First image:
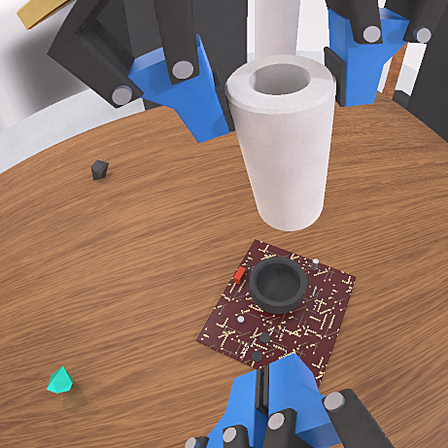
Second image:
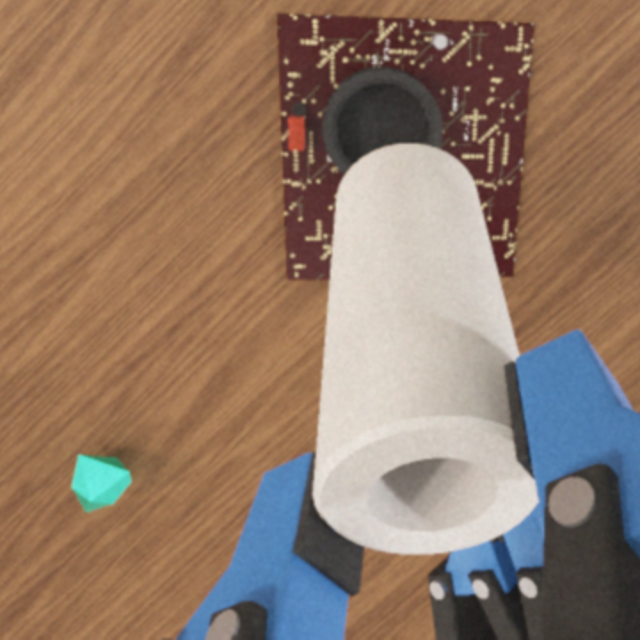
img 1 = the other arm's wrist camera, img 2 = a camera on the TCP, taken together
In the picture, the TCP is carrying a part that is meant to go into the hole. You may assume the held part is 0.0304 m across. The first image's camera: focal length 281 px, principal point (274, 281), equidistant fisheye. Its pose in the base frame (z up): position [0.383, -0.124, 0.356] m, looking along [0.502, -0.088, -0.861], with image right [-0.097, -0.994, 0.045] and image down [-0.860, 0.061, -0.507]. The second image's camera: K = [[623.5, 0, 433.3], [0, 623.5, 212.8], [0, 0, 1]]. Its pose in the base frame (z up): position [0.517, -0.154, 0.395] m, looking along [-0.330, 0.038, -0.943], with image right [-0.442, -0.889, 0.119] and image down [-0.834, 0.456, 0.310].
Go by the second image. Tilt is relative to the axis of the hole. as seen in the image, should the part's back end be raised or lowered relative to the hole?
it should be raised.

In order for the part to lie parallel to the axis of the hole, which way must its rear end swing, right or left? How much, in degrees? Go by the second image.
1.8° right

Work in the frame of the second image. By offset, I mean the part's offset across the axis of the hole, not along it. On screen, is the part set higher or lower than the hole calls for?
lower

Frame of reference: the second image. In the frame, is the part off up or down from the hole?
down
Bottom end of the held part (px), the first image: (290, 201)
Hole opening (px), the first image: (278, 280)
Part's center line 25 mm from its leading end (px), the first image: (287, 168)
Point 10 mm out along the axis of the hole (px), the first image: (279, 272)
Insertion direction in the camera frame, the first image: [-0.05, 0.51, 0.86]
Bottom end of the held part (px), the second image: (407, 205)
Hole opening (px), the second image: (383, 131)
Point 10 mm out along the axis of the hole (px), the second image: (384, 137)
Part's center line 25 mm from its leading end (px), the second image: (414, 282)
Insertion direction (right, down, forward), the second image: [-0.12, -0.31, 0.94]
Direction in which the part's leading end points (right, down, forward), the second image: [-0.08, -0.57, 0.82]
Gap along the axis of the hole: 7.48 cm
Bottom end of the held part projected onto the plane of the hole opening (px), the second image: (389, 137)
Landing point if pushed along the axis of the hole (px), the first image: (279, 283)

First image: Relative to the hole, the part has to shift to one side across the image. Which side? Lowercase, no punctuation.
left

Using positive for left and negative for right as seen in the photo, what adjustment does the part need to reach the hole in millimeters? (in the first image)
+1.3 mm
